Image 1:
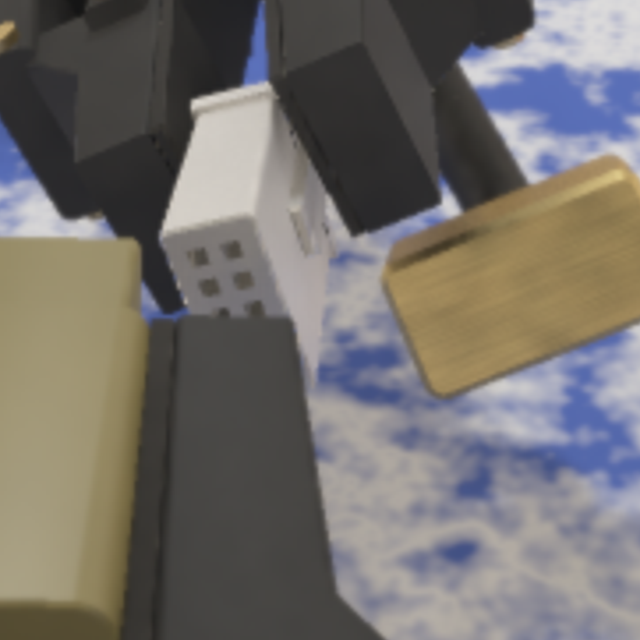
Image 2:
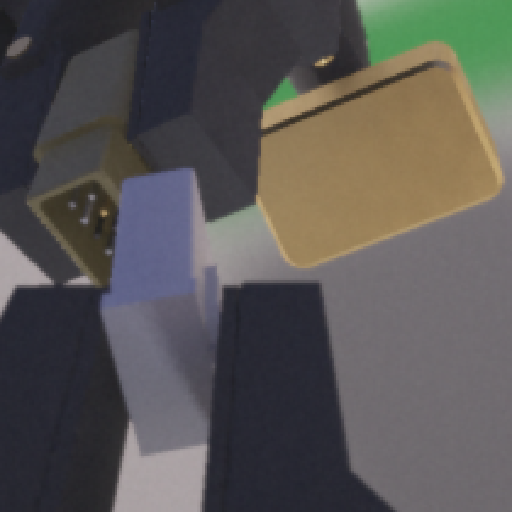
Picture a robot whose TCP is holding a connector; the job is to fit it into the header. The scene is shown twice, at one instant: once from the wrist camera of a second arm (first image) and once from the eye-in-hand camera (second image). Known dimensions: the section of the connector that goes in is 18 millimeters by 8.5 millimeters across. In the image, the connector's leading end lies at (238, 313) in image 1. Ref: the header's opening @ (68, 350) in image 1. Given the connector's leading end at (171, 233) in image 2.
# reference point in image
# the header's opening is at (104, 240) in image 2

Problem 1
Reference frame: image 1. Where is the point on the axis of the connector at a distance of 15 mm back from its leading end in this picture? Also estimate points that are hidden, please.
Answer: (258, 215)

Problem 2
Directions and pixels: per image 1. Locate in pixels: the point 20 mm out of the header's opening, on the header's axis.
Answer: (97, 204)

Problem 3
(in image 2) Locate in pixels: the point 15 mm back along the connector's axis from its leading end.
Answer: (169, 322)

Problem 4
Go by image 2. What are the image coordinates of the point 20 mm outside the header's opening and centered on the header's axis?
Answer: (73, 362)

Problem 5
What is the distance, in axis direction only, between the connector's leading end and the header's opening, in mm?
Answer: 8.6

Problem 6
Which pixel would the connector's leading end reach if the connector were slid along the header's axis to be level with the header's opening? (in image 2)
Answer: (179, 187)

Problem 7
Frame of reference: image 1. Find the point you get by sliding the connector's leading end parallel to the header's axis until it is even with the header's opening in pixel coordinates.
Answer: (236, 384)

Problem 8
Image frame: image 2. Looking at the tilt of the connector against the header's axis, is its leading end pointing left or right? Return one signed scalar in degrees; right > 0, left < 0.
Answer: -5

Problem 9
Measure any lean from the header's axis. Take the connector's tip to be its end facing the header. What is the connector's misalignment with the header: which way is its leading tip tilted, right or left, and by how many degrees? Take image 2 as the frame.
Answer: Left, 5 degrees

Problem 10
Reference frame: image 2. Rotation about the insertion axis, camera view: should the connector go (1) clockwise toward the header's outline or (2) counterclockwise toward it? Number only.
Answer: 2

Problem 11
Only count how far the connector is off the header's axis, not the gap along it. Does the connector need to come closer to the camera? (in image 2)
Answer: No.

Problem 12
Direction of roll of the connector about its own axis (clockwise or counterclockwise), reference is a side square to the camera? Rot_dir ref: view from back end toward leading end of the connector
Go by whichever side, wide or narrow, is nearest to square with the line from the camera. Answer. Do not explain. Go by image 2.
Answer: counterclockwise

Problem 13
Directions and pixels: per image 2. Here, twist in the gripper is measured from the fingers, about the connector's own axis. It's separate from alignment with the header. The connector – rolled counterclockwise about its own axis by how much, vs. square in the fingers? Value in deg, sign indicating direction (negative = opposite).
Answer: 7

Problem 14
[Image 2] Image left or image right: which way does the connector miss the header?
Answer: Image right

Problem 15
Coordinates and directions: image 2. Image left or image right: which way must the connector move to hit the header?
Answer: Image left

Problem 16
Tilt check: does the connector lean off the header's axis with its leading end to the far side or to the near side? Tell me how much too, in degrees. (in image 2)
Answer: 5° to the far side

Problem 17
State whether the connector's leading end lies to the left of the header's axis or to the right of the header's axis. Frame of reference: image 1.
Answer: right

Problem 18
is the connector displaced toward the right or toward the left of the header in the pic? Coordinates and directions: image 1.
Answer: toward the right
